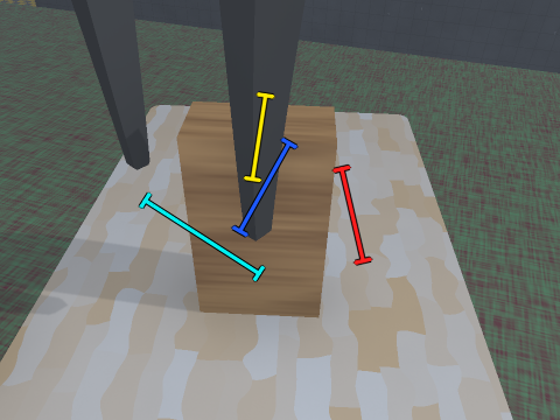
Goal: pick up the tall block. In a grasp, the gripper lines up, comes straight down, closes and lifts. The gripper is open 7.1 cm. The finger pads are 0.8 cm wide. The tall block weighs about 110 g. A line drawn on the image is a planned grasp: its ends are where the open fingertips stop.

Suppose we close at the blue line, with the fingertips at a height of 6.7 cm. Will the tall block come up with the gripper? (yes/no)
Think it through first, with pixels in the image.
Open fingertips: [240, 231] and [289, 143]
Way in: clear.
The fingers overlap it by 2.8 cm from their tips.
Width at the pads: 3.4 cm
Once gripped, the pads press on it about 10° from head-on.
Weight: about 110 g
Center of mass: [261, 218], 0.4 cm horizontally from the middle of where it's gripped
The pads can hold that.
Answer: yes
